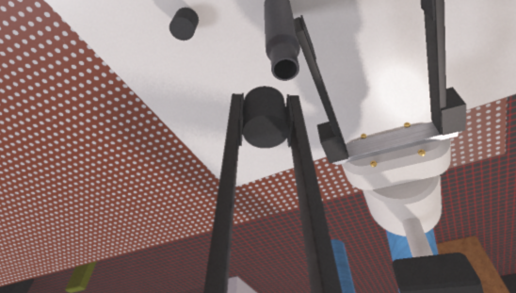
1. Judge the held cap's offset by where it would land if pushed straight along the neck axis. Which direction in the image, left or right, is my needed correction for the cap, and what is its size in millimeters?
Right, 13.0 mm
